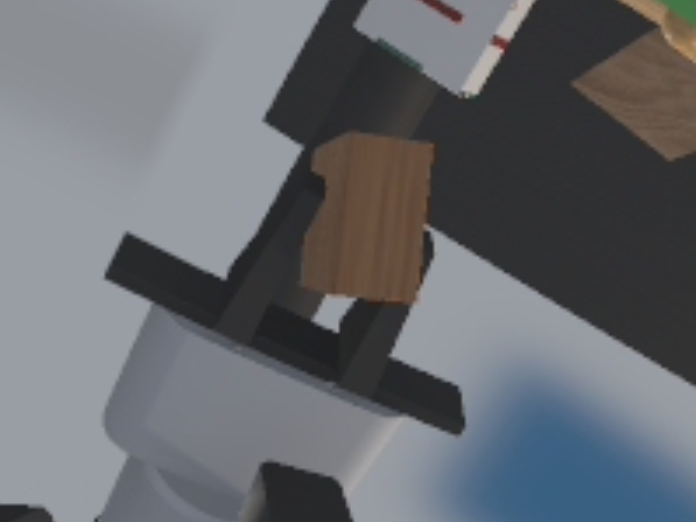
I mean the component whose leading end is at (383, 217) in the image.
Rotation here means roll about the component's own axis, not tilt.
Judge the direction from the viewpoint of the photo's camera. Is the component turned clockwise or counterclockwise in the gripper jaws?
counterclockwise

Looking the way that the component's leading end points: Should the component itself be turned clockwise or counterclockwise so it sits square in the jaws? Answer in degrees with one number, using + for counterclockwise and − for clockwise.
19

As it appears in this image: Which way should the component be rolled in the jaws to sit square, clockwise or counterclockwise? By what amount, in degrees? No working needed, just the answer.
clockwise, 19°

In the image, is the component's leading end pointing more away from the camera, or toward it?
toward

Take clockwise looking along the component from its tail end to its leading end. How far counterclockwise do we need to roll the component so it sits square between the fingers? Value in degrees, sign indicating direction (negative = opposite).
19
